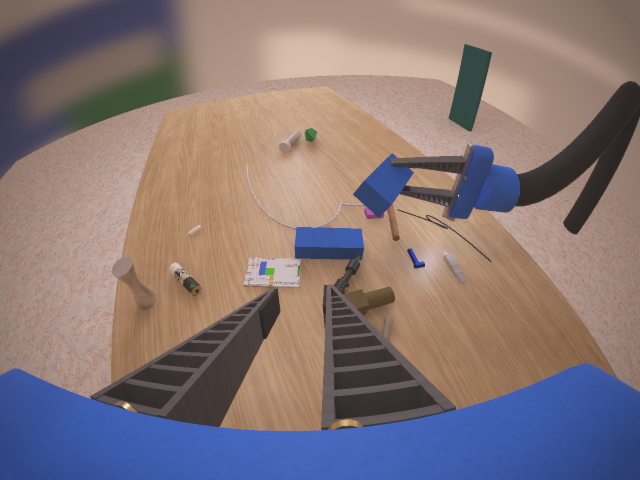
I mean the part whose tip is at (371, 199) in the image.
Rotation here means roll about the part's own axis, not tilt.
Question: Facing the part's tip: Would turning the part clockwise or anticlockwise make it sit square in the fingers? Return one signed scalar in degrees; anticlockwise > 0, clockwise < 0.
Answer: +25

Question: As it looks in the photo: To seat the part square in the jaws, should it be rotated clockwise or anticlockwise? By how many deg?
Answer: anticlockwise, 25°

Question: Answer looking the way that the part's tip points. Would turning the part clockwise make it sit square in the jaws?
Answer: yes
